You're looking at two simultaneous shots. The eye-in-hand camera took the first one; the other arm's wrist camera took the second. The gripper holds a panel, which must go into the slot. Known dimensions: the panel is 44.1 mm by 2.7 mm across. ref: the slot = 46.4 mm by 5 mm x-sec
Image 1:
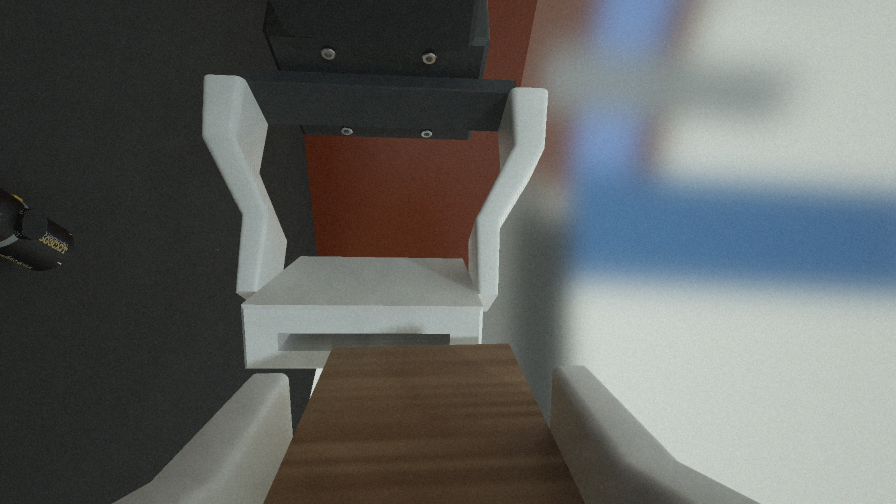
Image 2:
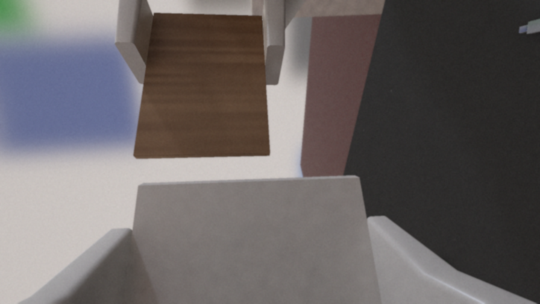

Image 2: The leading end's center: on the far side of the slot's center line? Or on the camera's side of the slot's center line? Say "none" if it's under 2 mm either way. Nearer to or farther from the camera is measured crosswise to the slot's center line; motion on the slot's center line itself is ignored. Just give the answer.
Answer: none
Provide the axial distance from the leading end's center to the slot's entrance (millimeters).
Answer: 10.3 mm
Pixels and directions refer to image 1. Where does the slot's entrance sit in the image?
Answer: [364, 342]
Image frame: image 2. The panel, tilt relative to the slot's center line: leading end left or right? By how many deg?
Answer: 0°
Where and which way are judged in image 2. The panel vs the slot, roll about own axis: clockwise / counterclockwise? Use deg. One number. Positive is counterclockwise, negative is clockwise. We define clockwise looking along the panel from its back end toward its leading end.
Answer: 2
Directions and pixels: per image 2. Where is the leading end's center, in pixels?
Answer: [203, 156]
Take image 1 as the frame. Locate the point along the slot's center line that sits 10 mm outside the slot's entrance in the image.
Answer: [360, 358]
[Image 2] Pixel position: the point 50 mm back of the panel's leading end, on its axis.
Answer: [208, 40]
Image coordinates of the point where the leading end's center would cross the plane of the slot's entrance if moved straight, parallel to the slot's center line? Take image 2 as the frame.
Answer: [202, 186]
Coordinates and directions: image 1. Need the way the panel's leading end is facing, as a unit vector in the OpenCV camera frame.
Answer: [-0.06, -0.22, 0.97]
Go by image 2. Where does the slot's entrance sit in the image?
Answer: [251, 186]
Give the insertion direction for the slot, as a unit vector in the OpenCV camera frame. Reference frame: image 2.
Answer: [0.05, 0.93, -0.36]
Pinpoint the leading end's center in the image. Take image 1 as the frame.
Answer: [421, 350]
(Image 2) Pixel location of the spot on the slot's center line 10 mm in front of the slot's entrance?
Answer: [250, 158]
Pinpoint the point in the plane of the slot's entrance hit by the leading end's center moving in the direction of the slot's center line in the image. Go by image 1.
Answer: [421, 334]
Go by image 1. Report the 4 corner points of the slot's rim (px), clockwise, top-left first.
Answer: [277, 333], [450, 333], [449, 350], [278, 350]
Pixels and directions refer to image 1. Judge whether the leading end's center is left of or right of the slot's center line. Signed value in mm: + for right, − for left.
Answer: 15.0
